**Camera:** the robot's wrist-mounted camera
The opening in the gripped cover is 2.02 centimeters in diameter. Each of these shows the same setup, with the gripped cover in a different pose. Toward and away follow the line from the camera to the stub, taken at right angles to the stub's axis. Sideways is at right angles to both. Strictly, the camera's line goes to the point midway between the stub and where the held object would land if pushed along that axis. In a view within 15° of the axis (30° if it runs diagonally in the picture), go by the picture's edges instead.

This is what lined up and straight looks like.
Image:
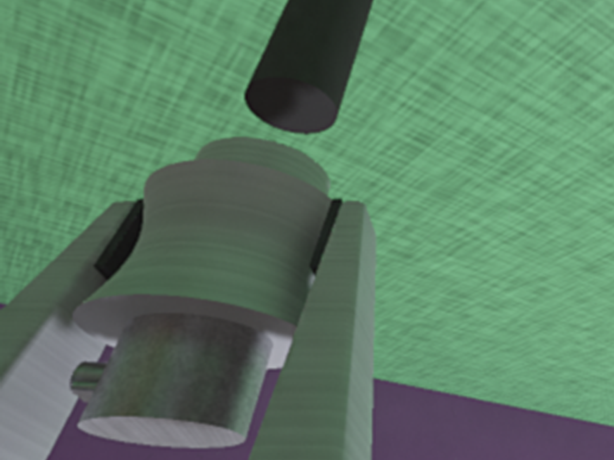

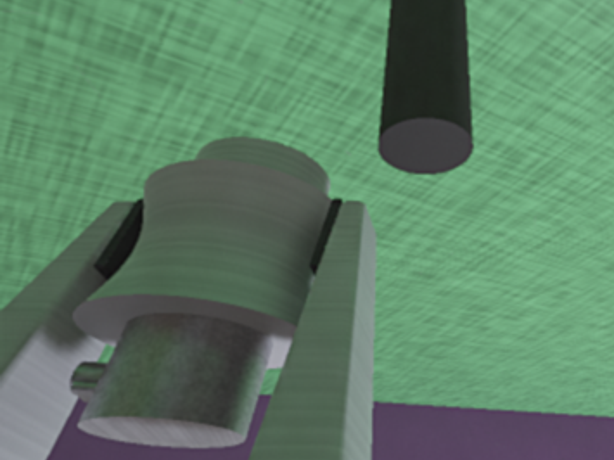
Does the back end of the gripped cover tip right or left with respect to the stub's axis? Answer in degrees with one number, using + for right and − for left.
-7

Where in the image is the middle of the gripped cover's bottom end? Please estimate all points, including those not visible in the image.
(265, 173)

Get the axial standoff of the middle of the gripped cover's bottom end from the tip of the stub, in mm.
2.7

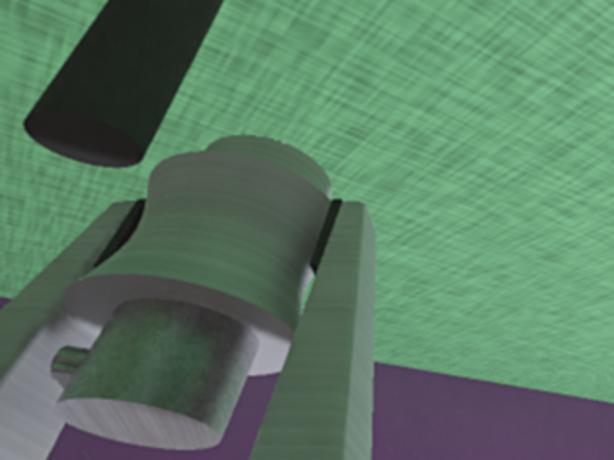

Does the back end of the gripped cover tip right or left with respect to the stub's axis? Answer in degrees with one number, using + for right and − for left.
-8

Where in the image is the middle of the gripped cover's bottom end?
(269, 176)

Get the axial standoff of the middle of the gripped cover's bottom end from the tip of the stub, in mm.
2.8

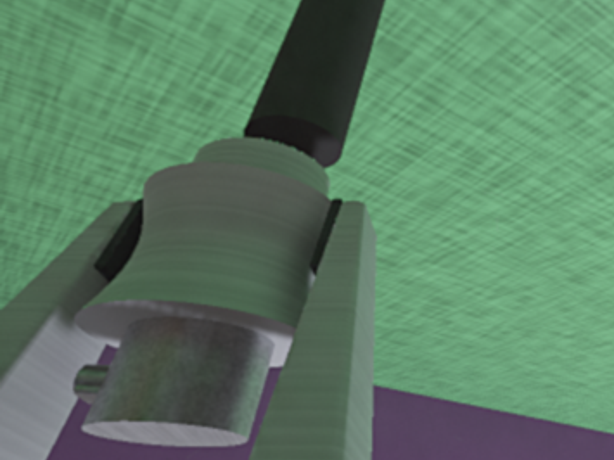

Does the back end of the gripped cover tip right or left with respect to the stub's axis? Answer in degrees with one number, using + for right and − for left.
+1

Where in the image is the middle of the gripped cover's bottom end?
(265, 173)

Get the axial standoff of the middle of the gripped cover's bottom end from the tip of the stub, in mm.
7.4
